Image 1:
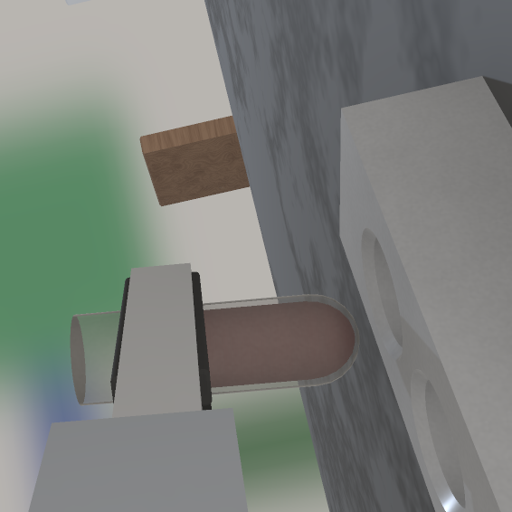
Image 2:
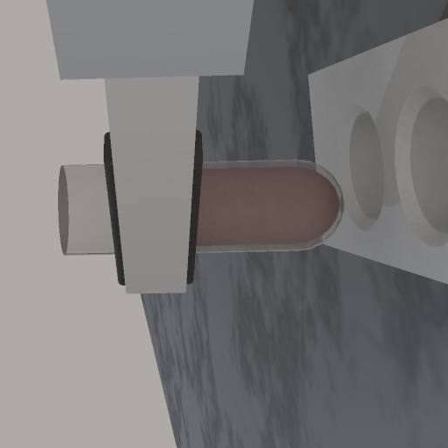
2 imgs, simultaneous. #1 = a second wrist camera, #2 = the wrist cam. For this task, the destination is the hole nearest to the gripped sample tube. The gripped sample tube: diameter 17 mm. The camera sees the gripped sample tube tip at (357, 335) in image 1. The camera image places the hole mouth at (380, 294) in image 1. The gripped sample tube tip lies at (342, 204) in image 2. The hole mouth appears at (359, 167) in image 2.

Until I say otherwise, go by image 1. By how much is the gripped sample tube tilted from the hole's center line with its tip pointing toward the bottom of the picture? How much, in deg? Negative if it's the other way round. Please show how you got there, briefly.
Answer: Tip at (357, 335)
50 mm back along its center line: (89, 358)
If it were straight, that would be at (95, 391)
The difference has a component of 33.3 px toward the top of the picture
At about 5.36 px/mm, that's 33.3 / 5.36 = 6.2 mm
Its rear end leans asin(6.2 / 50) = 7° that way, so its tip points toward the bottom of the picture
So: 7

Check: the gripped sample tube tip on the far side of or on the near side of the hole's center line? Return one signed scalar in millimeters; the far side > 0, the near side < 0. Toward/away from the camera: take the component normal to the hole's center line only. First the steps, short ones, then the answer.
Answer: Image 1: tip at (357, 335), hole at (380, 294)
Image 2: tip at (342, 204), hole at (359, 167)
Let g be the gap along the axis, d the offset away from image 1's camera, and s the offset downward in image 1
s ≈ 6.5 mm
In image 1 it looks 5.7 mm out along the axis: 0.98 g + 0.19 d = 5.7
In image 2 it looks 6.5 mm across the axis (down is positive): 0.85 d + 0.53 s = 6.5
Solving: g = 5.1 mm, d = 3.6 mm
So: 3.6

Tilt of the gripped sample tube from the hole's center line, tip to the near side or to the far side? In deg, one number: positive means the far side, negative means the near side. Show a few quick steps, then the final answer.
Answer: If it were straight, the gripped sample tube would be seen about 81° from end-on
It's seen about 79° from end-on
Its rear end leans 81 - 79 = 2° to the near side, so its tip points to the far side
So: 2

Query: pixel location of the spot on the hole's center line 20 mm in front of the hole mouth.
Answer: (272, 317)

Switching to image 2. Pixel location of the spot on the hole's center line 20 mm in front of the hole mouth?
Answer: (255, 179)

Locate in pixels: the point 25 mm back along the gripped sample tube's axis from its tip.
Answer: (207, 207)

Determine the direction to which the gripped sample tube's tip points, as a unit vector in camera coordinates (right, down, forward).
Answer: [1.00, -0.02, -0.03]

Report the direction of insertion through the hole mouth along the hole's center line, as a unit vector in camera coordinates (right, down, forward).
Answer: [0.99, -0.12, 0.05]

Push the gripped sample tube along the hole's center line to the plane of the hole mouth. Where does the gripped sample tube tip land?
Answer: (369, 201)

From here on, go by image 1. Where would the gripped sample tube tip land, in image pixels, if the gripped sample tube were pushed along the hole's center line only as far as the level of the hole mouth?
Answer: (385, 330)

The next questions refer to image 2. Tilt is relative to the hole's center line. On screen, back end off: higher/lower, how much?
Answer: Higher, 5°

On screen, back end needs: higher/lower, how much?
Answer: Lower, 5°

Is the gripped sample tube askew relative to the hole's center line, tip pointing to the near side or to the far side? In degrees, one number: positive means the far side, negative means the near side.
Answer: -5

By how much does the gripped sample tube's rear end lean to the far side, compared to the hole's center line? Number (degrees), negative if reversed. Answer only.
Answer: 5
